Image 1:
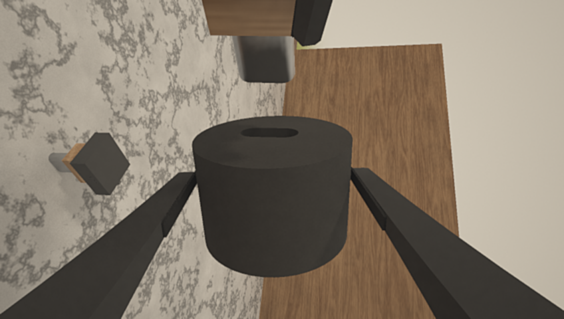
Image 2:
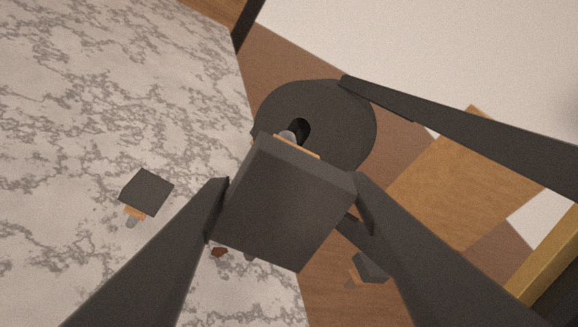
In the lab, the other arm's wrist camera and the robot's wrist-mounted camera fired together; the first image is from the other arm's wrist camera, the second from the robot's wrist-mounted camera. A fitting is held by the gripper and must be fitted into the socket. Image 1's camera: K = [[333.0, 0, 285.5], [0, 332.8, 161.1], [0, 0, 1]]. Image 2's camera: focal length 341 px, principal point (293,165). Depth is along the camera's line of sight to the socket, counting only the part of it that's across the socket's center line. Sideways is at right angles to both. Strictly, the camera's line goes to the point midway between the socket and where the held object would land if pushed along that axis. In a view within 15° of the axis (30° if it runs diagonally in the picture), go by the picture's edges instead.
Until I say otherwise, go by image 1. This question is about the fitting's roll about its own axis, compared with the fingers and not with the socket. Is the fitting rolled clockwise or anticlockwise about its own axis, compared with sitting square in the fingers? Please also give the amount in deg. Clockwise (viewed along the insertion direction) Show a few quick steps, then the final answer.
Across its tip, its midline runs from (241,74) to (293,76)
Square in the fingers, that would run from (242,83) to (290,67)
So it's rolled about 31° clockwise
=> 31° clockwise

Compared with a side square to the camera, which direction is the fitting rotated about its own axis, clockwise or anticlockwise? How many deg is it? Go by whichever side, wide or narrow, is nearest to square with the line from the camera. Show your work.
Across its tip, its midline runs from (241,74) to (293,76)
Square to the camera, that would run from (240,78) to (293,72)
So it's rolled about 11° clockwise
=> 11° clockwise

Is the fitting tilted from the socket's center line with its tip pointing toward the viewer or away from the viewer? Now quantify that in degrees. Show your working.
If it were straight, the fitting would be seen about 82° from end-on
It's seen about 53° from end-on
Its rear end leans 82 - 53 = 29° toward the viewer, so its tip points away from the viewer
=> 29° away

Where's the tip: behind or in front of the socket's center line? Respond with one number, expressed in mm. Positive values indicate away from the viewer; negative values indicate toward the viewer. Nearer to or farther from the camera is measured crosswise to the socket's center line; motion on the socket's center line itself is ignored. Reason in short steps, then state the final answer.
Image 1: tip at (267,75), socket at (269,132)
Image 2: tip at (280,148), socket at (294,137)
Let g be the gap along the axis, d the offset away from image 1's camera, and s the offset to the right in image 1
s ≈ 0.0 mm
In image 1 it looks 18.8 mm out along the axis: 0.95 g + 0.31 d = 18.8
In image 2 it looks 1.7 mm across the axis (down is positive): -0.75 d - 0.67 s = 1.7
Solving: g = 20.5 mm, d = -2.3 mm
=> -2.3
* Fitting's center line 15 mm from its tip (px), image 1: (262,34)
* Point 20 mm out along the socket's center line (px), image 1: (266,76)
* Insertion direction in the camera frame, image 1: [0.02, 0.92, 0.39]
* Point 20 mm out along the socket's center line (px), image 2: (275,145)
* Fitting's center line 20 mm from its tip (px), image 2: (280,172)
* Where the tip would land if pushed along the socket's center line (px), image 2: (298,139)
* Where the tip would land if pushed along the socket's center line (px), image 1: (269,134)

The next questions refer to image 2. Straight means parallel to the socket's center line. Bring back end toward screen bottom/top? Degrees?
Toward screen top, 23°

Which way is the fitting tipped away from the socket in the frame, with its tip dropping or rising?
rising
